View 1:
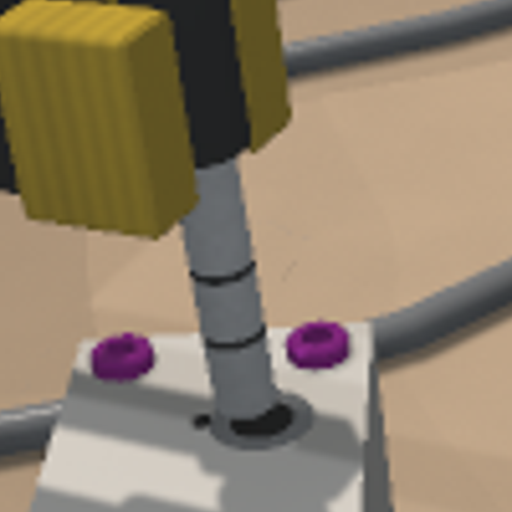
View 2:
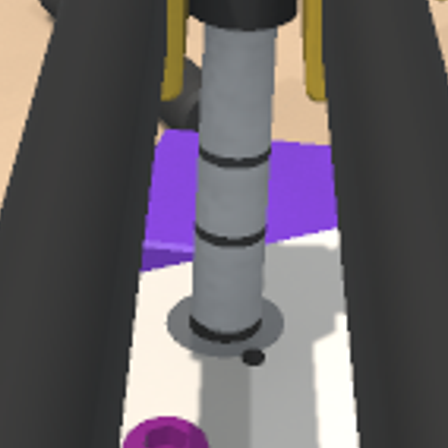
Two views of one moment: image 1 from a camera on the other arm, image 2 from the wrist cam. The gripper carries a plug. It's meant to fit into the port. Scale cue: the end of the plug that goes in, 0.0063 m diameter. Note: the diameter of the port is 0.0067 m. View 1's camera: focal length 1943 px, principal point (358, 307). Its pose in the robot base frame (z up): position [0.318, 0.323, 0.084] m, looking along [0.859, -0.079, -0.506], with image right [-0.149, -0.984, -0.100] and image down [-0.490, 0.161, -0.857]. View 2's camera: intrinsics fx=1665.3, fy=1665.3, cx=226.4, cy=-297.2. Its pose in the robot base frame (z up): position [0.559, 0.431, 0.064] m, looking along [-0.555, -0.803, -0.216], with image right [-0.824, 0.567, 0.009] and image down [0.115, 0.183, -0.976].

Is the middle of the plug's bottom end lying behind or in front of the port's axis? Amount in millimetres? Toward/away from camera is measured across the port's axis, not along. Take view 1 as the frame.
behind, 0.8 mm
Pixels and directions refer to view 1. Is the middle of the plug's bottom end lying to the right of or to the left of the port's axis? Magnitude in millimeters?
left, 1.3 mm
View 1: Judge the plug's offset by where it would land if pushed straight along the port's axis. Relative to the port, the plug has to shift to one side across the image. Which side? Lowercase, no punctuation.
right
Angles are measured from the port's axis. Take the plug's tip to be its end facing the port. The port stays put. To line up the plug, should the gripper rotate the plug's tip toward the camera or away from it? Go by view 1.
Rotate the tip 2° toward the camera.
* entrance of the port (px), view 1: (262, 419)
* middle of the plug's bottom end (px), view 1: (247, 407)
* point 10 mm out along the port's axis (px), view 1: (249, 335)
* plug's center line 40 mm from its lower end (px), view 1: (182, 45)
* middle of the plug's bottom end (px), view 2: (225, 319)
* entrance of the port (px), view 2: (225, 322)
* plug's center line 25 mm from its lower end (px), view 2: (238, 61)
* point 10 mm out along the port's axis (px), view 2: (226, 222)
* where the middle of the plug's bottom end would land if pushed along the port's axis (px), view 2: (225, 331)
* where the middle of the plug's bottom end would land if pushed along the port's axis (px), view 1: (248, 417)
